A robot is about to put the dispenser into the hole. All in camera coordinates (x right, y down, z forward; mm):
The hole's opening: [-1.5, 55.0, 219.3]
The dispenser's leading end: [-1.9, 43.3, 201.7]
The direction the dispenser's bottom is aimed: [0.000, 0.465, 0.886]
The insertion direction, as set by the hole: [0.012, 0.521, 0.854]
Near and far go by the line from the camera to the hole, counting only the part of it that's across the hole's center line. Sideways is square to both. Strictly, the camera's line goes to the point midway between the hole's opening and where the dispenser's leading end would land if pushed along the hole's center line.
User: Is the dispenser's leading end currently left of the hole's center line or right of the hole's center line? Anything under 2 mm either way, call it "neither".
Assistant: neither
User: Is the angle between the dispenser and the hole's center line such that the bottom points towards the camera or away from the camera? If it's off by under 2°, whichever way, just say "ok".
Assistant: away
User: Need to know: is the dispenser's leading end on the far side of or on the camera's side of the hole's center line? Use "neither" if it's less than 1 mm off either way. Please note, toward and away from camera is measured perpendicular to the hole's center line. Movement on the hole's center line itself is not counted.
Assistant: neither
